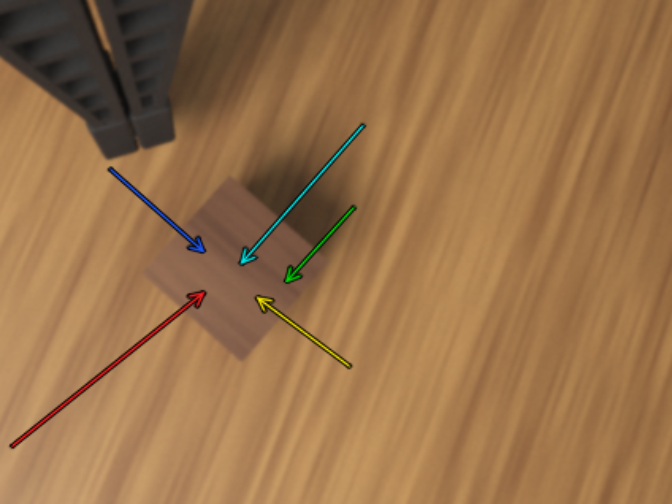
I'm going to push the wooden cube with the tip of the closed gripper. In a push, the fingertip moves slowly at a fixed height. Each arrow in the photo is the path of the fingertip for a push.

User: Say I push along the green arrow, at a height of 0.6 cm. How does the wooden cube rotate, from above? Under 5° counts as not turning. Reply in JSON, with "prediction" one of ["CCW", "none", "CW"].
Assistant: {"prediction": "CW"}
